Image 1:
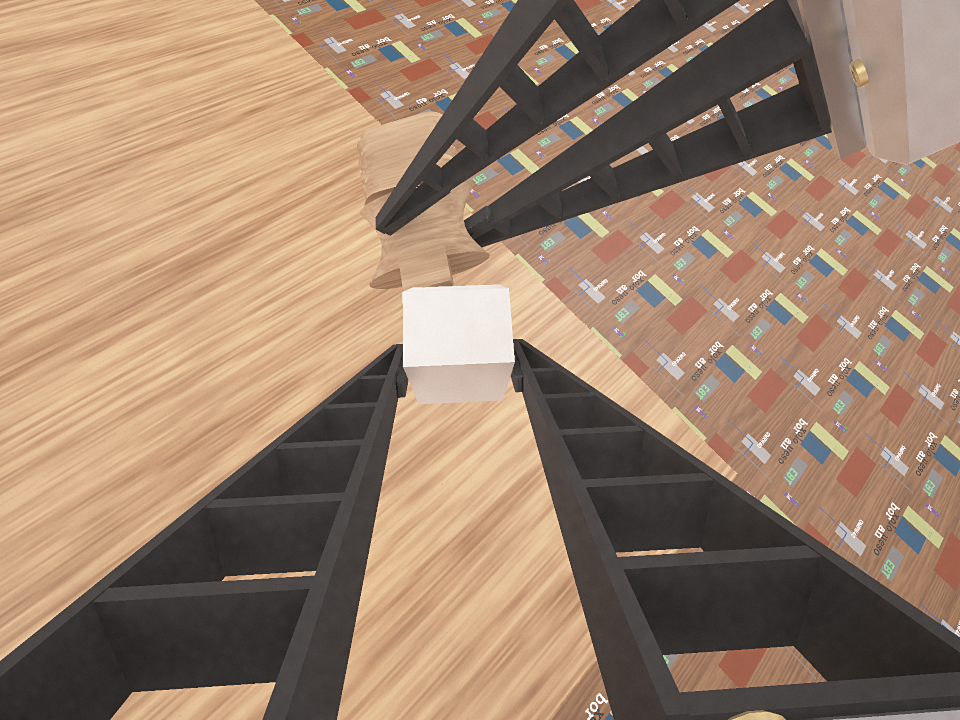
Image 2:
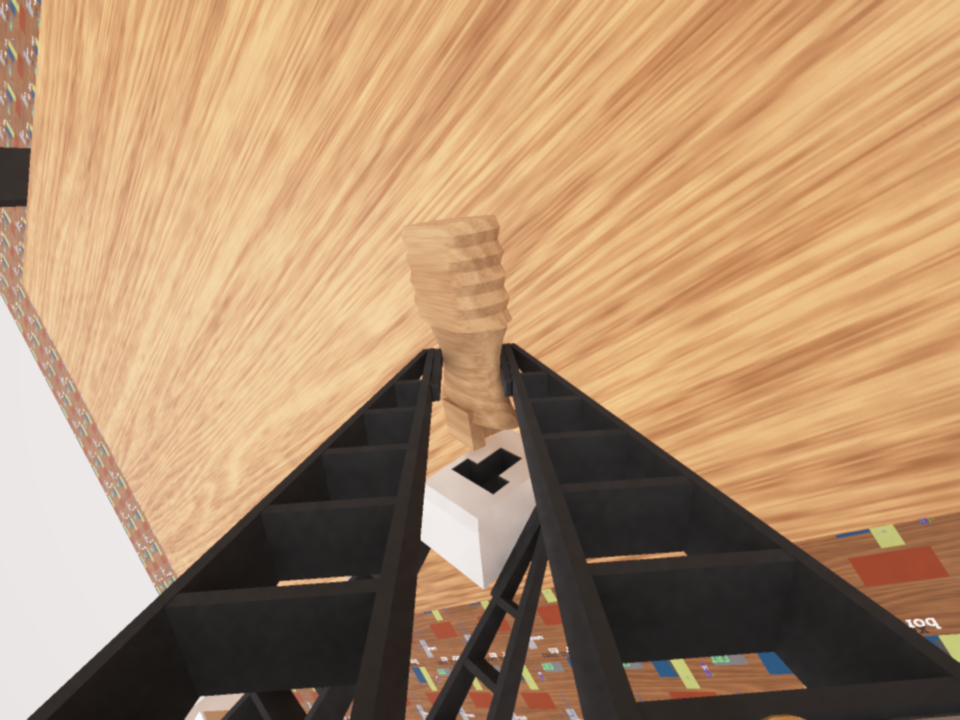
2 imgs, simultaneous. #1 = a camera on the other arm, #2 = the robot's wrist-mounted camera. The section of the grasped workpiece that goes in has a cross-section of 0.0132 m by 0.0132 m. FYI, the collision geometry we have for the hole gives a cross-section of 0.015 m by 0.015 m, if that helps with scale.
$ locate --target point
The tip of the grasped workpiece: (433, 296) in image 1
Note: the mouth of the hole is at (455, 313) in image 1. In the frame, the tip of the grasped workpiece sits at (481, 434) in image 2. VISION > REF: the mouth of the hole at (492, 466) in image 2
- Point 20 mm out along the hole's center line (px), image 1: (452, 247)
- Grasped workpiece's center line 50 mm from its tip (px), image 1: (408, 153)
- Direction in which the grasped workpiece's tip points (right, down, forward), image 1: [0.19, 0.93, -0.33]
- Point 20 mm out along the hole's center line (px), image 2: (486, 402)
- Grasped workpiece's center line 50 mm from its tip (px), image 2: (450, 249)
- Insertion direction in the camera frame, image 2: [0.08, 0.90, 0.43]
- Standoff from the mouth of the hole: 7 mm
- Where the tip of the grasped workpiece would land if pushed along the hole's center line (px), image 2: (483, 453)
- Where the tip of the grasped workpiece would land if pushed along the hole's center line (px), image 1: (434, 317)

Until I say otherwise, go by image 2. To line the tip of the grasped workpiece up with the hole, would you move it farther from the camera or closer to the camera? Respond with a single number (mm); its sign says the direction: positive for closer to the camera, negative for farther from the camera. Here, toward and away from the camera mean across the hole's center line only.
+6

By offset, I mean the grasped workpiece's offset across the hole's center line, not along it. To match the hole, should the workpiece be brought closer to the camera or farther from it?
Closer

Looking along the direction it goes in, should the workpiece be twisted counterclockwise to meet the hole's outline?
Yes.

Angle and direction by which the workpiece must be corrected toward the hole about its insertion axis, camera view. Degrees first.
11° counterclockwise

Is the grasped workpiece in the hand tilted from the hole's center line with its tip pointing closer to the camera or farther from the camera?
Closer
